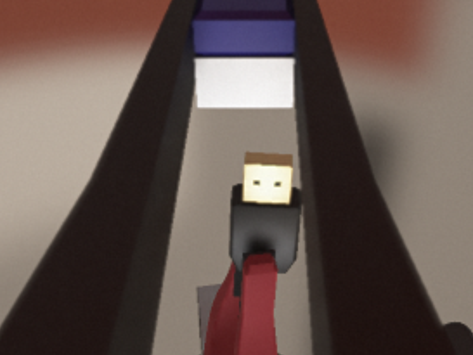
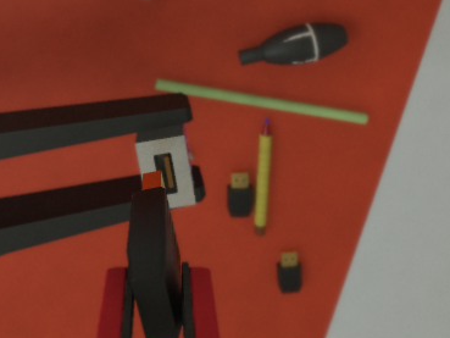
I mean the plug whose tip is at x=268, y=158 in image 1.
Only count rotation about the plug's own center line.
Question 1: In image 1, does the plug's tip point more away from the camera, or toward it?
Toward
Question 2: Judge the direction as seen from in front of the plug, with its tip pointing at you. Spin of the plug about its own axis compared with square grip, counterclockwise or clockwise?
Clockwise
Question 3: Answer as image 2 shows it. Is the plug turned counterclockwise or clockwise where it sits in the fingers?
Counterclockwise
